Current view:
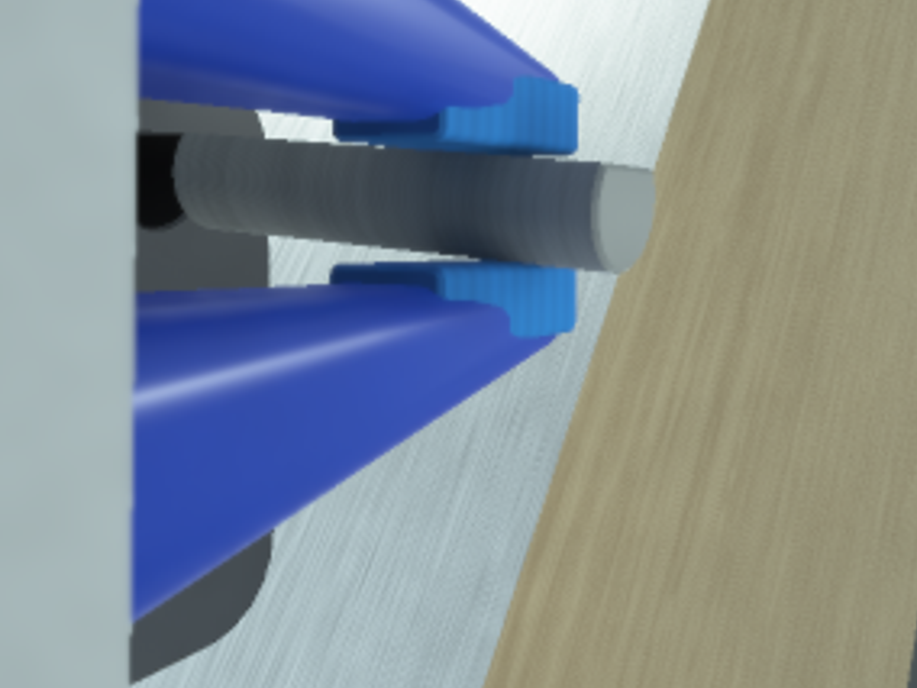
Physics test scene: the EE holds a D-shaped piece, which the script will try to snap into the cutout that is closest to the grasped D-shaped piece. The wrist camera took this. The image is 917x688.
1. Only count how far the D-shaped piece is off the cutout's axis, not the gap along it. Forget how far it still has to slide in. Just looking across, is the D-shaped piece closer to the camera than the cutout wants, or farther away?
closer

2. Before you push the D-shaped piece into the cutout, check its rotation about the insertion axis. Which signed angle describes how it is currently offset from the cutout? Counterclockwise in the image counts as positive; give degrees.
-4°

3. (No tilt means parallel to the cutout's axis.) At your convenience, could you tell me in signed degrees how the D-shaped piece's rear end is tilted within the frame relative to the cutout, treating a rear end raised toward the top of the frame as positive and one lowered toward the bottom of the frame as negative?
-3°

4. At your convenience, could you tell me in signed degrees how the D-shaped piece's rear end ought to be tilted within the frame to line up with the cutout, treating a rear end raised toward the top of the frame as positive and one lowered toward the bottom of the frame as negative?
+3°
